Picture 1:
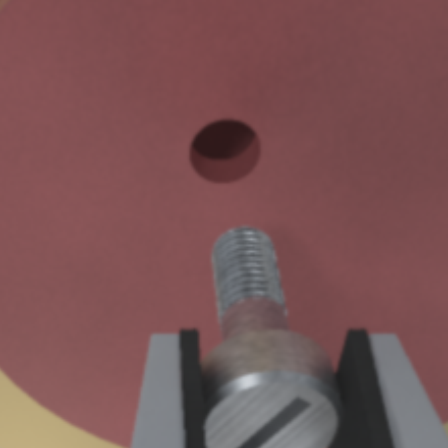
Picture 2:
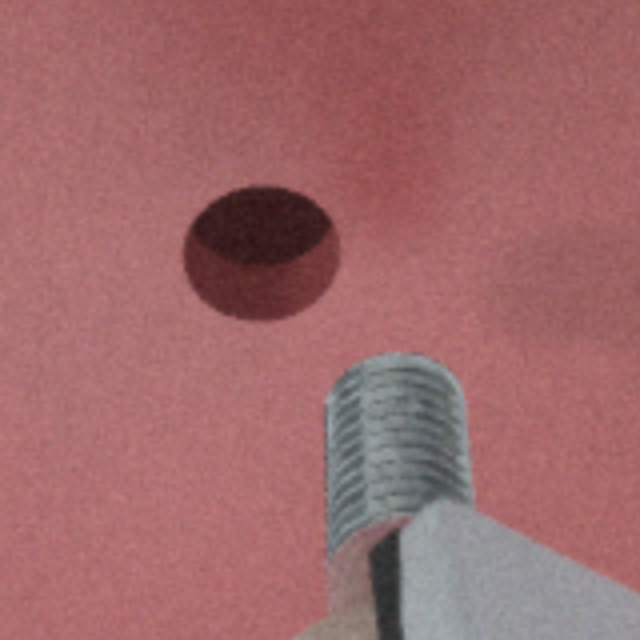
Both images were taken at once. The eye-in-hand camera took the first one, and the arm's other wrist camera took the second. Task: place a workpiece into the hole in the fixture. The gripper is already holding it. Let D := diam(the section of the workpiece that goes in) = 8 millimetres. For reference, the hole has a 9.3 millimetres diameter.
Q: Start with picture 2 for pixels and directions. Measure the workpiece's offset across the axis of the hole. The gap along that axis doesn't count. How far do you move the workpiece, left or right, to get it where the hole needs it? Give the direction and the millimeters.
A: 7.2 mm left
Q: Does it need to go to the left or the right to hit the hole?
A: left
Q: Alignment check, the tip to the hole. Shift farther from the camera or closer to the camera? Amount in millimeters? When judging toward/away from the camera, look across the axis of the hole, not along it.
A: 3.1 mm closer
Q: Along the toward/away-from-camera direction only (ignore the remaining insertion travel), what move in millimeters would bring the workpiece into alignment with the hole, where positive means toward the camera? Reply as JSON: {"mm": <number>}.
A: {"mm": 3.1}
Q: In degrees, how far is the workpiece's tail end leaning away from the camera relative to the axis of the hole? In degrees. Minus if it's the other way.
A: -1
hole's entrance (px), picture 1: (225, 152)
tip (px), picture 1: (242, 250)
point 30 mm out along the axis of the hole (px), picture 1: (244, 305)
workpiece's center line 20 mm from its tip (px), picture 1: (259, 358)
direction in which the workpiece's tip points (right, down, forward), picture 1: [-0.01, -0.73, 0.68]
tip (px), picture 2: (394, 406)
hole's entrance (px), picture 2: (261, 256)
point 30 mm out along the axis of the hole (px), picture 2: (260, 616)
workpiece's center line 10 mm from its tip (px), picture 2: (400, 524)
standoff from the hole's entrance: 10.6 mm
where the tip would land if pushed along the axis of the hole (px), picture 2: (386, 293)
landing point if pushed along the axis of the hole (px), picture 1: (235, 202)
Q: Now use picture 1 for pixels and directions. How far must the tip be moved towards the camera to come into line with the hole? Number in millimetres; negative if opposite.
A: 7.9
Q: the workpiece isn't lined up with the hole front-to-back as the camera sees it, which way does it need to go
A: forward, toward the camera
